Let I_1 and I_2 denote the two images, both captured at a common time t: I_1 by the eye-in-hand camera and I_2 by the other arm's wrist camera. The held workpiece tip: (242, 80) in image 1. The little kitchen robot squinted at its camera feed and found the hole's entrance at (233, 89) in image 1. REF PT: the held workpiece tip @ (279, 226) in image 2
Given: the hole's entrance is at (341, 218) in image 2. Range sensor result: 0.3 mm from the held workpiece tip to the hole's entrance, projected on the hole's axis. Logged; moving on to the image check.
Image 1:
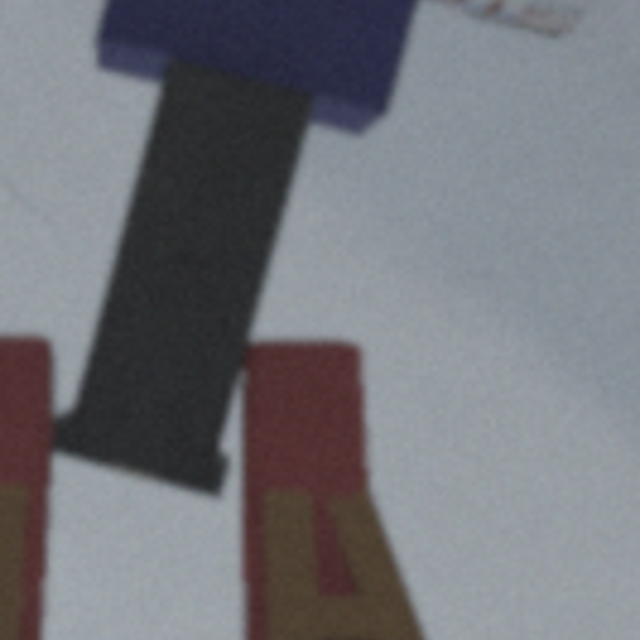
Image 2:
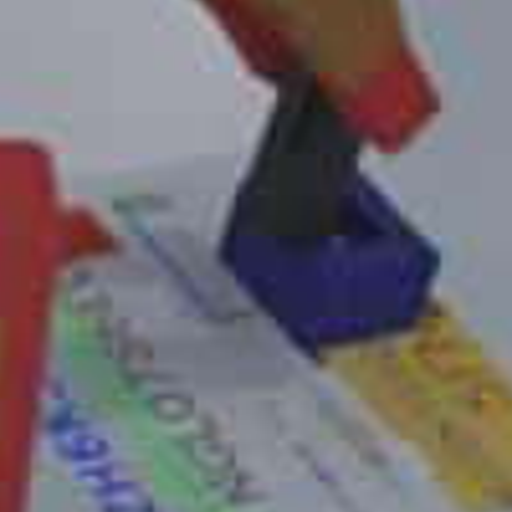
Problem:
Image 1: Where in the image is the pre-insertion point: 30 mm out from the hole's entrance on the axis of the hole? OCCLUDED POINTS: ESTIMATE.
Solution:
(105, 577)

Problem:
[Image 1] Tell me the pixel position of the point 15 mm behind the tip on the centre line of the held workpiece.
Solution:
(171, 339)

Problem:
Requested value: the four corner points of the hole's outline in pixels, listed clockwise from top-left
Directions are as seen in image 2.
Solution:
(290, 196), (343, 187), (392, 239), (338, 249)

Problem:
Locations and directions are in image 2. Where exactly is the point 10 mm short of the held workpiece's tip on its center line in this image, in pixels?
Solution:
(310, 147)

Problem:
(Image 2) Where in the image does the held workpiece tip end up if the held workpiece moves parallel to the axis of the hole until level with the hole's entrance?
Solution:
(278, 228)

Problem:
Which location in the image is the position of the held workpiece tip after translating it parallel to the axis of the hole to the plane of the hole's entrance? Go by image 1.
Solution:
(243, 74)

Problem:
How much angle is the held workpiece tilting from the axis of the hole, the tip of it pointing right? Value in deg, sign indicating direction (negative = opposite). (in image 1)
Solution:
+1

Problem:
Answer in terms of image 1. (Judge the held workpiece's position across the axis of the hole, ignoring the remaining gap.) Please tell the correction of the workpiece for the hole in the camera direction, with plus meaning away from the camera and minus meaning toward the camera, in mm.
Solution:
+8.1 mm

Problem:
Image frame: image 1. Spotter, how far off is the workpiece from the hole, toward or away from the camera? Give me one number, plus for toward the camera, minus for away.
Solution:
+8.1 mm

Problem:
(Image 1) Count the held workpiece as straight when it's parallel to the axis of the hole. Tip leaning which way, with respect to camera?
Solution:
Toward the camera.

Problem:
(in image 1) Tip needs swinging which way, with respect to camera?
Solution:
Away from the camera.

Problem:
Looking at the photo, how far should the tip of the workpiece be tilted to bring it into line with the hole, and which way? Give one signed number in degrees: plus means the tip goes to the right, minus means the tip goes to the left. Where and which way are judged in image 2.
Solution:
2°

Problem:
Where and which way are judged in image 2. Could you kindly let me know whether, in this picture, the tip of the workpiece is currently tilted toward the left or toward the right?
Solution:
The tip is tilted toward the left.
